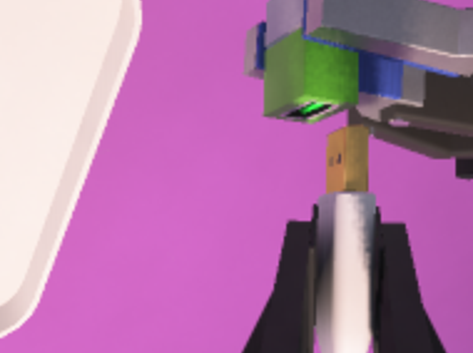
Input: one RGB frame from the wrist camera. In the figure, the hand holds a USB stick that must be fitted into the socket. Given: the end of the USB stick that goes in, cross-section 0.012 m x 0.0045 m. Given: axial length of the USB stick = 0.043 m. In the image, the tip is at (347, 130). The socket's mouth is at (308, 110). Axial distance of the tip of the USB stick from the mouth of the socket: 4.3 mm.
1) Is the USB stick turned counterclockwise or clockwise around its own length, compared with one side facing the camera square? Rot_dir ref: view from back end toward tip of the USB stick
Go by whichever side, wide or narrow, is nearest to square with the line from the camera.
clockwise
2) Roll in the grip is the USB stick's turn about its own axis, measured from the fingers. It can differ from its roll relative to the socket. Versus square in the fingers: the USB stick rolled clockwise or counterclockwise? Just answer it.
clockwise
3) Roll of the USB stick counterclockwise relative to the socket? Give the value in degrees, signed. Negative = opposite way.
+11.6
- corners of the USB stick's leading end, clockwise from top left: (326, 134), (346, 124), (369, 126), (348, 135)
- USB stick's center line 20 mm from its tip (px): (345, 237)
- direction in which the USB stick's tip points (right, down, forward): [0.02, -1.00, 0.02]
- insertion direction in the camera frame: [0.02, -1.00, 0.08]
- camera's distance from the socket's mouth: 15.2 cm
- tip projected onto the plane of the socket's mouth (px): (347, 108)
